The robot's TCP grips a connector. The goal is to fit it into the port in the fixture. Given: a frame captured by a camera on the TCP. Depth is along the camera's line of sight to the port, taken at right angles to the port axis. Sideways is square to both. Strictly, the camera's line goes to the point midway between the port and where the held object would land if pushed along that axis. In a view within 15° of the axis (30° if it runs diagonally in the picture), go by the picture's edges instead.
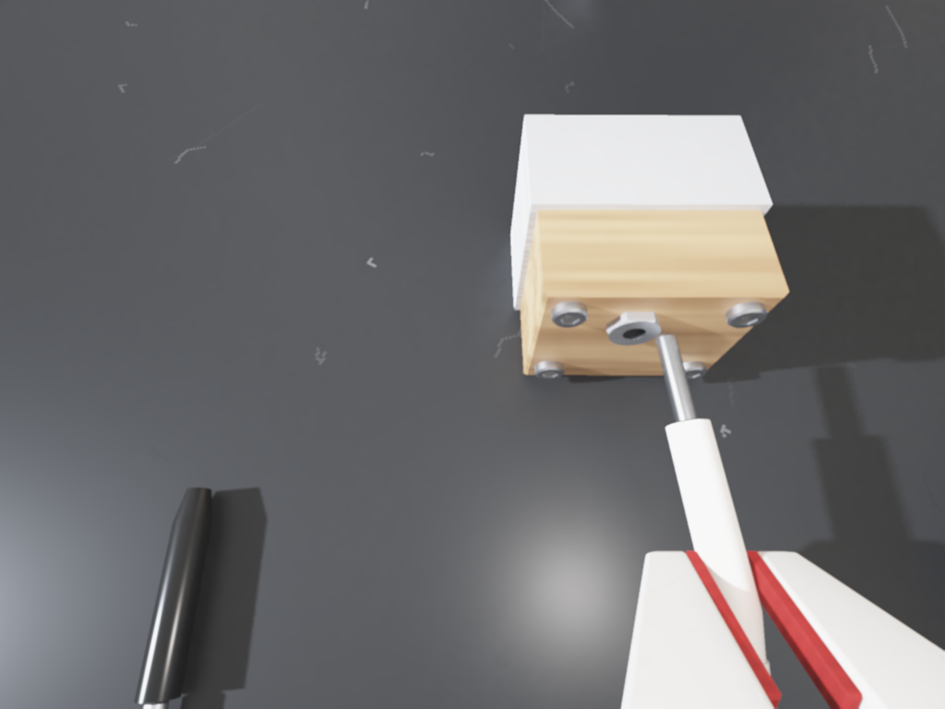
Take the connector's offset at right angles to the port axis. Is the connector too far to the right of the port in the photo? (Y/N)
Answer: Y
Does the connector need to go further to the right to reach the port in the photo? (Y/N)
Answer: N
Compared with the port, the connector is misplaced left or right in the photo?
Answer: Right
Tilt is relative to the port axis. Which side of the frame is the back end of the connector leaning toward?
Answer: Right
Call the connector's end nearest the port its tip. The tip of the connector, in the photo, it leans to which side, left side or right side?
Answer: left
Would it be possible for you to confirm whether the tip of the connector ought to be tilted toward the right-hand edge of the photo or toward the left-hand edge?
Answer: It ought to be tilted toward the right-hand edge.
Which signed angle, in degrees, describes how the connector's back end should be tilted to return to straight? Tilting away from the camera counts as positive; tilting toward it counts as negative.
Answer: -8°
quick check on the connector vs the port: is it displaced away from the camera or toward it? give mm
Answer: away from the camera, 2.6 mm
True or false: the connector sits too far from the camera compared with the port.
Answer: True
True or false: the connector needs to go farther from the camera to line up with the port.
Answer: False
